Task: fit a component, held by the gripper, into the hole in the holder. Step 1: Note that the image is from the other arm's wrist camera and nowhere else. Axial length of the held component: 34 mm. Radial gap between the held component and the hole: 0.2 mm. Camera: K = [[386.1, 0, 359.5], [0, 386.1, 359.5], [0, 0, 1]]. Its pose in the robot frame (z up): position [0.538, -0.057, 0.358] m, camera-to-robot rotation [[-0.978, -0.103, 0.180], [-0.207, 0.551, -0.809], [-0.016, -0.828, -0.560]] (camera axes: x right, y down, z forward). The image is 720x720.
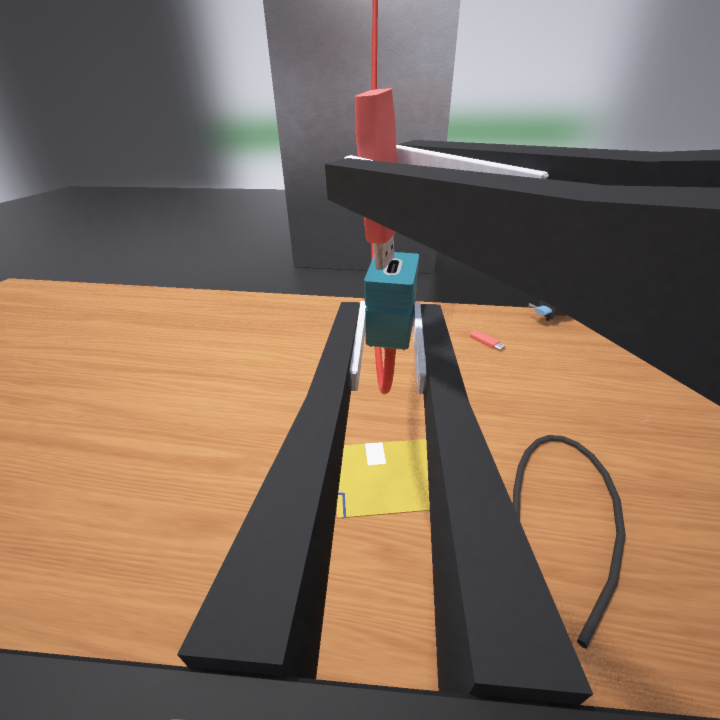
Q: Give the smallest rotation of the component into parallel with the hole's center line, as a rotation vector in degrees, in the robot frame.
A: [0, -4, 0]

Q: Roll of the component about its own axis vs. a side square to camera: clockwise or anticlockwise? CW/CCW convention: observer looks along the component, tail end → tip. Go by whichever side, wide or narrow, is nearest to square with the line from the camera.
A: Clockwise

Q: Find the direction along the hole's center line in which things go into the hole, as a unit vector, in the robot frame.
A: [0.01, -0.11, -0.99]

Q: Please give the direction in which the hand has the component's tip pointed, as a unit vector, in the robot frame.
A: [-0.07, -0.11, -0.99]

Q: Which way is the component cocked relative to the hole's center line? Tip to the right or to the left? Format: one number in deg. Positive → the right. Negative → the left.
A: 4

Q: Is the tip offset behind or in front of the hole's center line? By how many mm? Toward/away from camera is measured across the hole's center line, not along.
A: In front, 16.7 mm

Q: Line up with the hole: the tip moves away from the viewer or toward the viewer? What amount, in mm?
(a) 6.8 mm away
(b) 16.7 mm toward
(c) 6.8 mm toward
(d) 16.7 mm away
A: d

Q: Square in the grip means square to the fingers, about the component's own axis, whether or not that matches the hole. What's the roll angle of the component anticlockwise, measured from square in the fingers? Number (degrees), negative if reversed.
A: 21

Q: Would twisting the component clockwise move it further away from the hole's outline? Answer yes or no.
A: Yes

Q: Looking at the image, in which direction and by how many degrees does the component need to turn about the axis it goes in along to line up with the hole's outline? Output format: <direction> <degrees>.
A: counterclockwise 12

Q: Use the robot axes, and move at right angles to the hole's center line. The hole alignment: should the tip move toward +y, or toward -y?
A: -y
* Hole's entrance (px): [392, 266]
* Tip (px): [385, 262]
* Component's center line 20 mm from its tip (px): [379, 174]
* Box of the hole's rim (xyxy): [386, 259, 399, 273]
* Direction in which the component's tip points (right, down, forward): [0.10, 0.77, 0.63]
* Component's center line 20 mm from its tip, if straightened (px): [386, 174]
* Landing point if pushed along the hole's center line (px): [384, 296]
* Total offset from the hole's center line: 16.8 mm
